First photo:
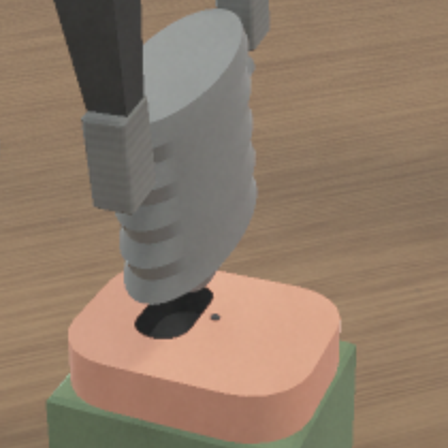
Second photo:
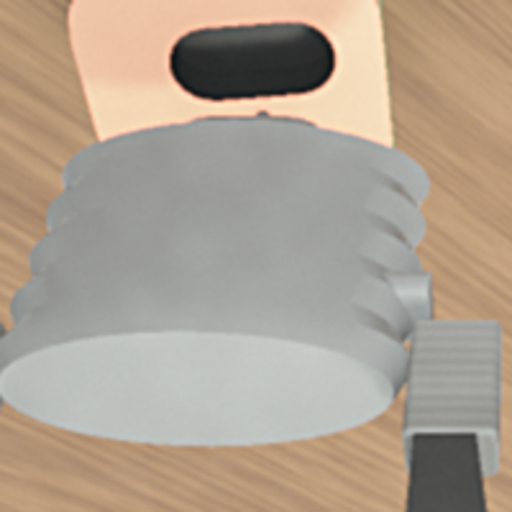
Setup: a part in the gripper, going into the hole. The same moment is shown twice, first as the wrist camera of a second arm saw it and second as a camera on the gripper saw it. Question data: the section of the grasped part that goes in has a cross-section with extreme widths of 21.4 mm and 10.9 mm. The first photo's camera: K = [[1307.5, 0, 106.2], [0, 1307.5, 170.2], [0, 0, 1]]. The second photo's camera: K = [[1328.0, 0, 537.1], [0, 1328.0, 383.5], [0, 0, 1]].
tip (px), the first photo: (195, 259)
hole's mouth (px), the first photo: (174, 309)
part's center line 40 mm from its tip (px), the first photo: (178, 75)
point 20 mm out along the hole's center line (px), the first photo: (171, 218)
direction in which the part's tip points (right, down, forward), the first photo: [0.11, 0.83, 0.54]
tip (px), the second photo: (254, 149)
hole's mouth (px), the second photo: (253, 62)
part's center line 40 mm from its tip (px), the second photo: (199, 375)
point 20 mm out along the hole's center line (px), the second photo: (253, 153)
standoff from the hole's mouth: 12.5 mm
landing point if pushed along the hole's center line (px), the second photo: (254, 94)
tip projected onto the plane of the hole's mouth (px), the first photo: (196, 316)
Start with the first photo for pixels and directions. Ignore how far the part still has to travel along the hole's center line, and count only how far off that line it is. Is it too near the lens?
Yes
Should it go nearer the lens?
No
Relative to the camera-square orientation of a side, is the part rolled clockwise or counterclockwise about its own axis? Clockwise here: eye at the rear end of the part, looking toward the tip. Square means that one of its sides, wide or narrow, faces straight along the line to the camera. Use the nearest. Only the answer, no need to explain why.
clockwise
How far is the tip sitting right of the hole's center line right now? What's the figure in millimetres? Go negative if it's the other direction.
4.2
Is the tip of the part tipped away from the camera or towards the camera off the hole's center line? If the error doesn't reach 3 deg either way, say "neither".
away
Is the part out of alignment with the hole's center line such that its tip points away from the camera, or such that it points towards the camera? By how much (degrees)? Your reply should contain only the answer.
away, 8 deg
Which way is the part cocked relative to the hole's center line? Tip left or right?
right
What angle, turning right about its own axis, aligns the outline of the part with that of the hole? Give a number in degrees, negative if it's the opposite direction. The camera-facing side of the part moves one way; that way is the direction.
0
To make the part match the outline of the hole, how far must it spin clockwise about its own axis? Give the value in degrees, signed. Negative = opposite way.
0
